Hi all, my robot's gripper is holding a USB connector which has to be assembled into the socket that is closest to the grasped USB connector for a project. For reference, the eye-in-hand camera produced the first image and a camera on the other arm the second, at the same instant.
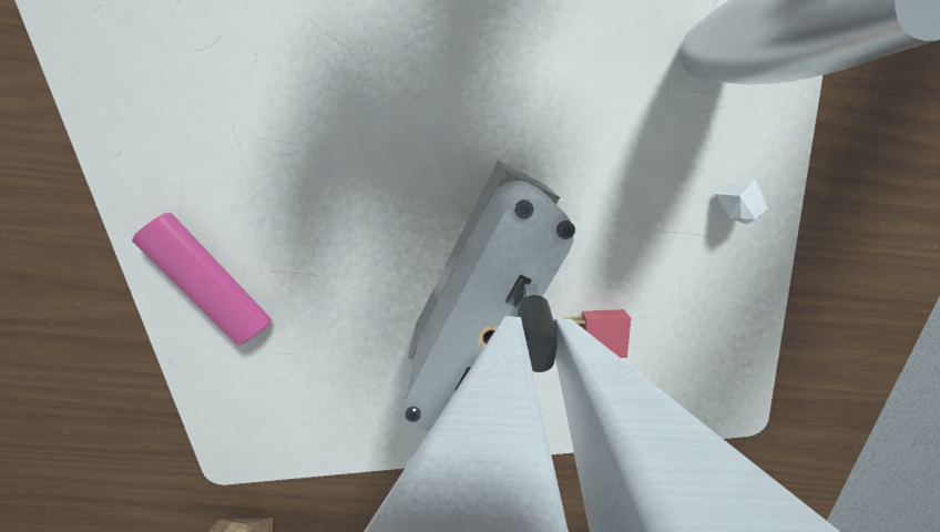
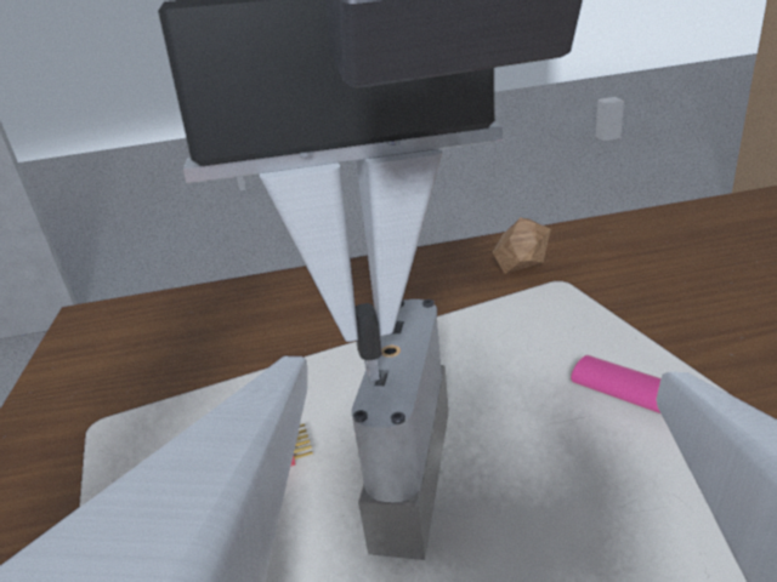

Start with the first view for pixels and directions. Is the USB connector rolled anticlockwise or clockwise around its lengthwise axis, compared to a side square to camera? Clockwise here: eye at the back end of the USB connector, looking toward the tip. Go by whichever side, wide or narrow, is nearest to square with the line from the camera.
Clockwise

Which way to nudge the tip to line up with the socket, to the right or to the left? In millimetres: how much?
Left, 3 mm

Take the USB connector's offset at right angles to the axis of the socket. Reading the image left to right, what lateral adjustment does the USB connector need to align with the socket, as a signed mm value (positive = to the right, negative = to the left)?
-3 mm

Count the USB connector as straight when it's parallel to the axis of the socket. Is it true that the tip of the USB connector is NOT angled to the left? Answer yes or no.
yes

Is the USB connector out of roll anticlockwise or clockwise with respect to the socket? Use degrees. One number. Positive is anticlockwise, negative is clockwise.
24.6

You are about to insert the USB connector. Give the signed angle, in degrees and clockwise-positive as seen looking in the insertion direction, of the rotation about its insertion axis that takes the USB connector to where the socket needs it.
+24.6°

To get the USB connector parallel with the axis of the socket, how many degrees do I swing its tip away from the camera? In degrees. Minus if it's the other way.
3.3

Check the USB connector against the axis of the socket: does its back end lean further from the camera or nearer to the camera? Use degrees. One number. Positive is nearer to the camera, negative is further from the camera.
-3.3

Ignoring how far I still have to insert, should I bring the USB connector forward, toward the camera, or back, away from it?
I should bring it forward.

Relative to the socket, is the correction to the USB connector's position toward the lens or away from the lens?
Toward the lens
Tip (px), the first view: (529,298)
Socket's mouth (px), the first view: (518,291)
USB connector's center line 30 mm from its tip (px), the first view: (538,345)
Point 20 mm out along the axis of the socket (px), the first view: (525,315)
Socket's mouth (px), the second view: (381,377)
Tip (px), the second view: (372,374)
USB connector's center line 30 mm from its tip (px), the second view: (365,317)
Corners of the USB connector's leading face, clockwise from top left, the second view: (365,368), (374,366), (379,379), (370,381)
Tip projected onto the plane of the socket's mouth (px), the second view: (372,377)
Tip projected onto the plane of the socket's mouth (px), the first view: (528,296)
